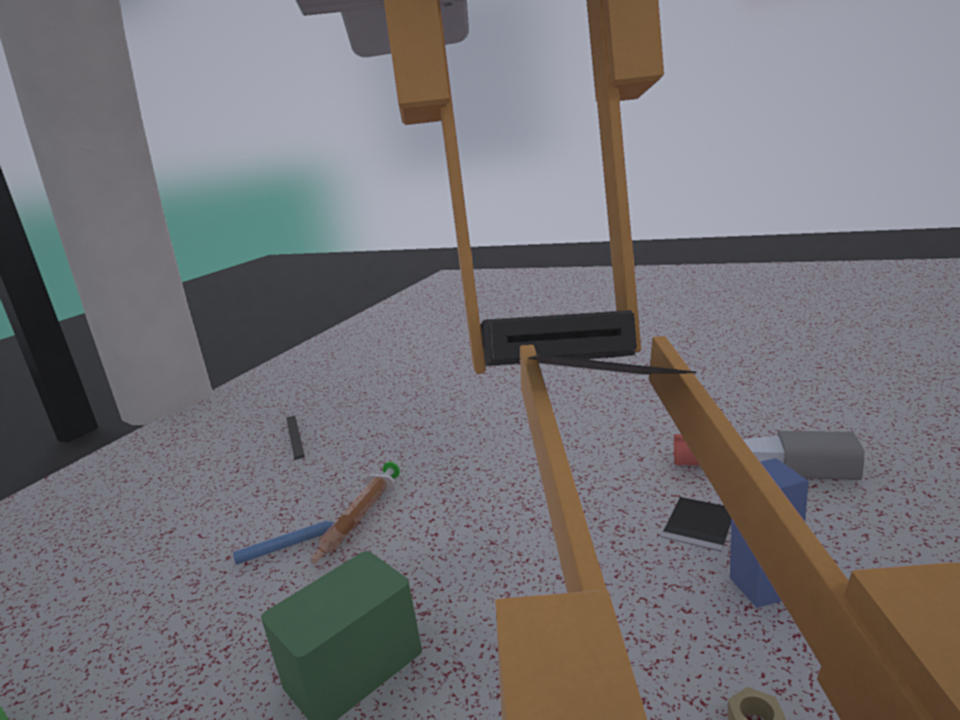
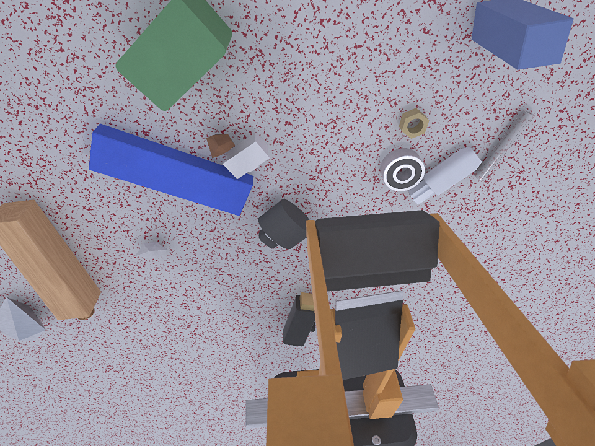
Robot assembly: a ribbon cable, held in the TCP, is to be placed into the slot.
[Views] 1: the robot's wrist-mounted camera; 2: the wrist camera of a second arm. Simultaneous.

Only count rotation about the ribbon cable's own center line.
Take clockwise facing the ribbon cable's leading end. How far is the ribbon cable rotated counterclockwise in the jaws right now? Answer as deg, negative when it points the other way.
10

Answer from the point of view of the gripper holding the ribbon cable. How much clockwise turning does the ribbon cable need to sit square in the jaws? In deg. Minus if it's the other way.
-10

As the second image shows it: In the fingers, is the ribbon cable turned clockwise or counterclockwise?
counterclockwise

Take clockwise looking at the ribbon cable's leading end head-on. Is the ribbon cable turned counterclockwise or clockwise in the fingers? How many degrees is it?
10° counterclockwise
